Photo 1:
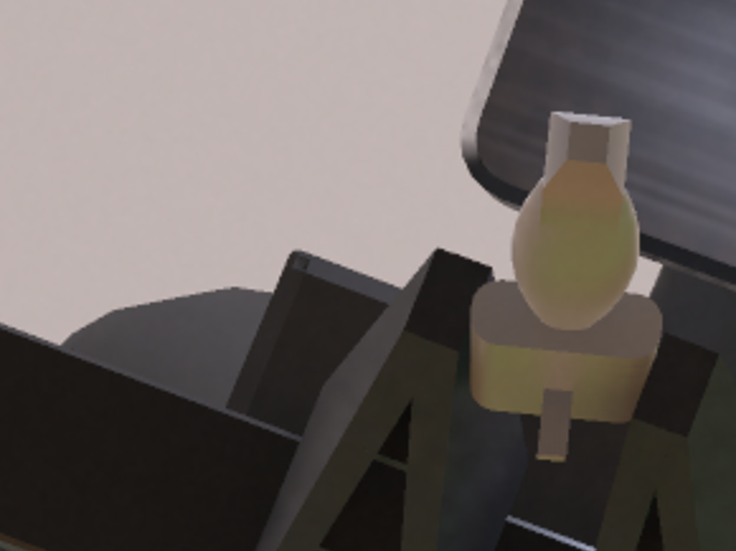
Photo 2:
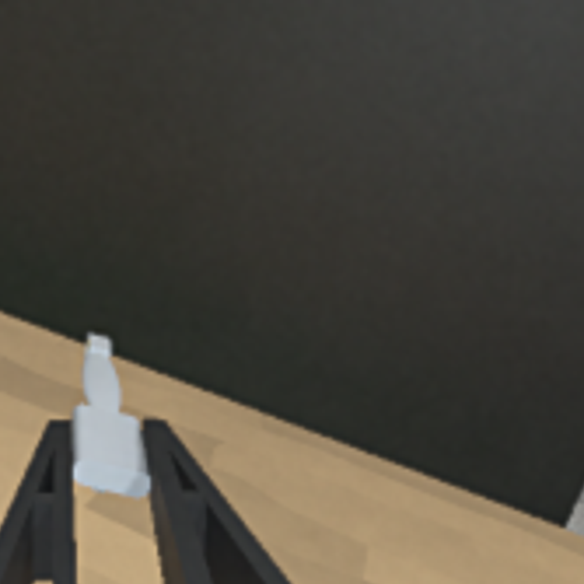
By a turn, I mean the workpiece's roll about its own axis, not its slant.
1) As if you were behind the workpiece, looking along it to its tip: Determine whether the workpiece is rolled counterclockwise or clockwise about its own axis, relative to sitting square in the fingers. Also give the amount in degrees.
15° clockwise
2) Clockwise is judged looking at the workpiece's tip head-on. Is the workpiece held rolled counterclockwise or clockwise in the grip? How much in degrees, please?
15° counterclockwise
